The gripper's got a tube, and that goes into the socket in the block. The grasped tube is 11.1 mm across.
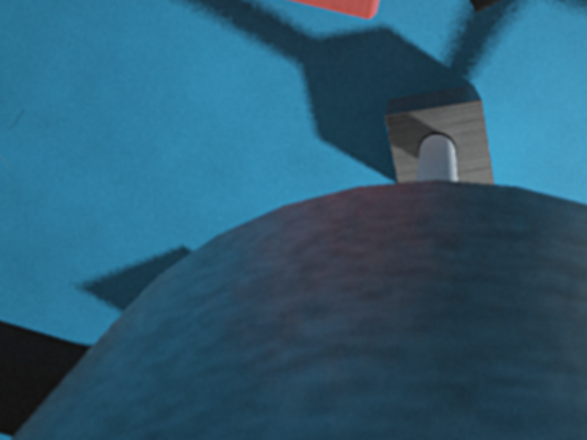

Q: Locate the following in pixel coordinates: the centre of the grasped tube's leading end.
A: (437, 151)
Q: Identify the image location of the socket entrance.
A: (437, 150)
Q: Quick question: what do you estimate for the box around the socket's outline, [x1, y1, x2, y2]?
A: [418, 131, 455, 168]
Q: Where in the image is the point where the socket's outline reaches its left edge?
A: (418, 150)
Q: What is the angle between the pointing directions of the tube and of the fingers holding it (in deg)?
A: 0
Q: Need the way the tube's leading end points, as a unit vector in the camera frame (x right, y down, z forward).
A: [0.00, -0.31, 0.95]
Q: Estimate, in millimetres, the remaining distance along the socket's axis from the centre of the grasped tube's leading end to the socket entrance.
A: Hard to tell from nearly end-on: probably 0 to 4 mm. A side view would help.
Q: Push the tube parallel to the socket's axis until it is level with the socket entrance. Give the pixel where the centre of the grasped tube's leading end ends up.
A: (436, 150)
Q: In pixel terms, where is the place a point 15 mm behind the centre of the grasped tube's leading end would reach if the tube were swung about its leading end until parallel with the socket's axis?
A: (438, 164)
